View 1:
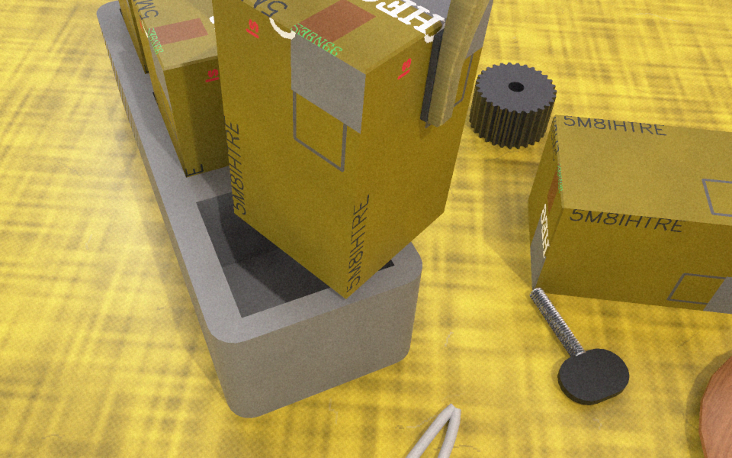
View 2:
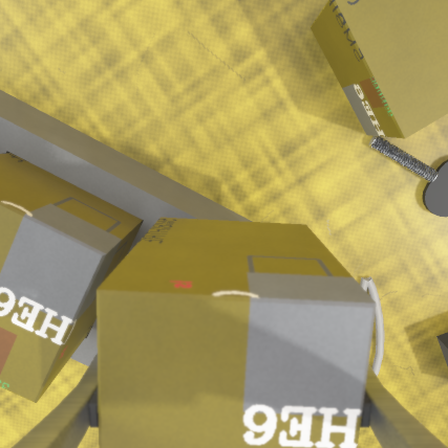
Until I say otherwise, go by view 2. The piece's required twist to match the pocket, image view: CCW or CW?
CW
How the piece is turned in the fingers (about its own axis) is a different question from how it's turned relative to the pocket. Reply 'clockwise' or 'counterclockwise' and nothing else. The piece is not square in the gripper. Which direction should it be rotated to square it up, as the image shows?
counterclockwise
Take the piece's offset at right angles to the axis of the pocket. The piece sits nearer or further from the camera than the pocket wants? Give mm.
Nearer, 16.9 mm.
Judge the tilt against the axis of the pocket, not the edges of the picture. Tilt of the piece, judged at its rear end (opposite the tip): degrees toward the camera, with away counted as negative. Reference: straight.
2°
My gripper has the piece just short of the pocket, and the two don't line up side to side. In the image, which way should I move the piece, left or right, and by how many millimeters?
Left, 5.8 mm
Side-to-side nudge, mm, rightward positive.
-5.8 mm
